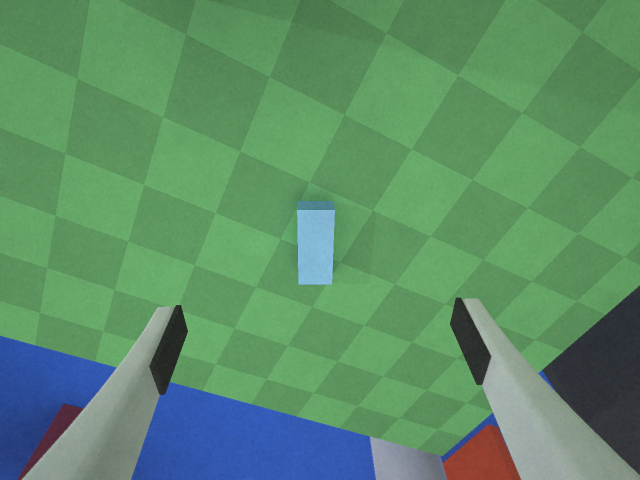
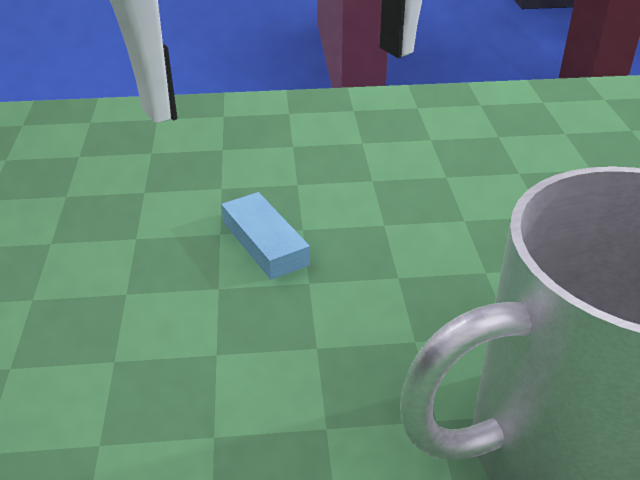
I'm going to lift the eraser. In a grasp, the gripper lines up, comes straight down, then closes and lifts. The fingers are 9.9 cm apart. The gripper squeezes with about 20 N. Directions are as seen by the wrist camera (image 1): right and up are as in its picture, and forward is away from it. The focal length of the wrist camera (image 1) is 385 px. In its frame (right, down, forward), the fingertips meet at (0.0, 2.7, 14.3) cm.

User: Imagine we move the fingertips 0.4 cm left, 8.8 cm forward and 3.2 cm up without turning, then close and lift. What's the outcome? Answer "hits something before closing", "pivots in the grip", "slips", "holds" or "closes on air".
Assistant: holds

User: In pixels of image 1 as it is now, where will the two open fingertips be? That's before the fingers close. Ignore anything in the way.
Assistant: (229, 234) and (395, 230)

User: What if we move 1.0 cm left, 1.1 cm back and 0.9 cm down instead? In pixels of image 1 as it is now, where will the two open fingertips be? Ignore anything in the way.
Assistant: (144, 352) and (434, 343)

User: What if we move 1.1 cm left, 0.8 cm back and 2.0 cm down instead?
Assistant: (145, 380) and (428, 371)
